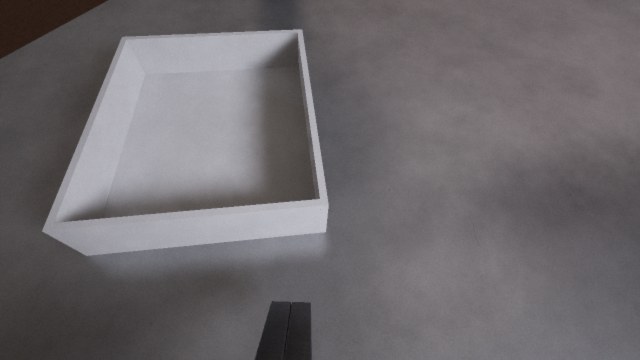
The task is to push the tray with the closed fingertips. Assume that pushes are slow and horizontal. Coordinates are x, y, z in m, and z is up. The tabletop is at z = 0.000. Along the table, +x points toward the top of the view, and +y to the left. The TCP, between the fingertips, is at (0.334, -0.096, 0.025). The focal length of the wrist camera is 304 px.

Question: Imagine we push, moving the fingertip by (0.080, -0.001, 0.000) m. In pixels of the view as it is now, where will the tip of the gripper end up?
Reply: (300, 167)

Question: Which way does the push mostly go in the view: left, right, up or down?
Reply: up

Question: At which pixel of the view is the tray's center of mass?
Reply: (215, 130)

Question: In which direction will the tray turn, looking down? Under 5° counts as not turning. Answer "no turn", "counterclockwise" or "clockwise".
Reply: counterclockwise
